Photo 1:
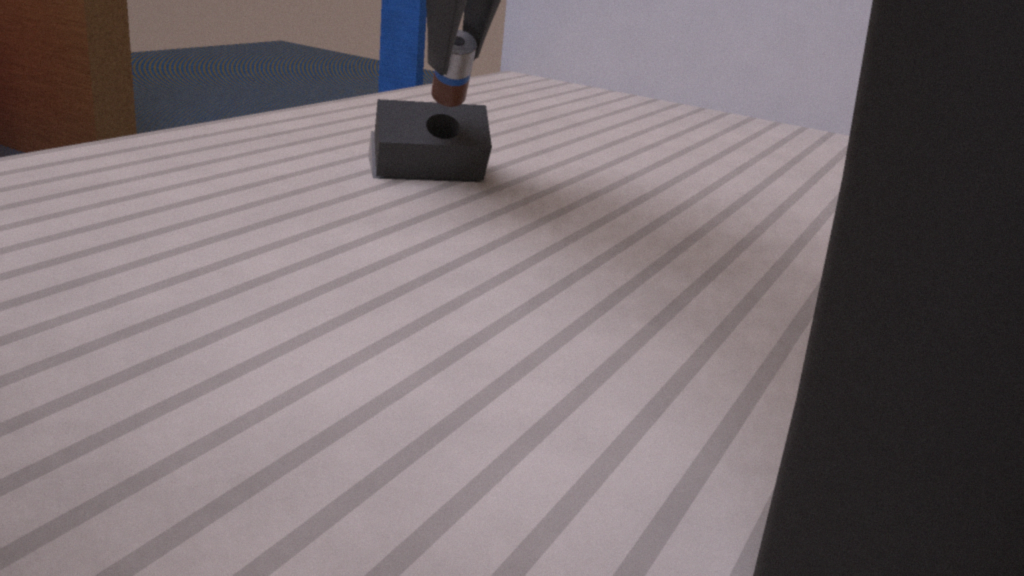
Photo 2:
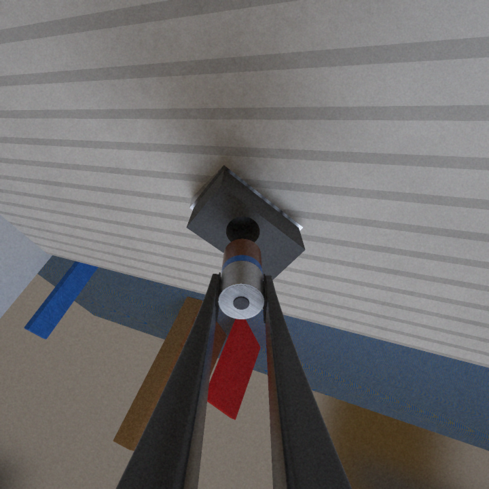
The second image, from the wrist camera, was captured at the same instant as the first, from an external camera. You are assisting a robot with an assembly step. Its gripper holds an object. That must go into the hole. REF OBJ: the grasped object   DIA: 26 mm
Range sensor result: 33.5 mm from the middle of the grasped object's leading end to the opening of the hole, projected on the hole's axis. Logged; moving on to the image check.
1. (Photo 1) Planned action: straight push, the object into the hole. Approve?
Yes. It's lined up and straight, so slide it straight in.
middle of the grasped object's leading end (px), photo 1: [448, 94]
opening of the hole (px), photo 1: [443, 126]
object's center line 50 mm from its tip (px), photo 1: [458, 41]
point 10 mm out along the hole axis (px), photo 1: [444, 117]
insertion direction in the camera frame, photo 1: [-0.19, 0.55, 0.81]
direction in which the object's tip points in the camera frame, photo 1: [-0.19, 0.55, 0.82]
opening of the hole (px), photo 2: [242, 231]
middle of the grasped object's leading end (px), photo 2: [242, 254]
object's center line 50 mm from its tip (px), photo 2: [241, 302]
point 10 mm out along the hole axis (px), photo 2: [242, 238]
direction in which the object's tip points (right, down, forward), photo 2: [0.01, -0.49, 0.87]
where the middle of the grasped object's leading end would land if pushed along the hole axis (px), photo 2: [243, 232]
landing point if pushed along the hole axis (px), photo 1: [442, 126]
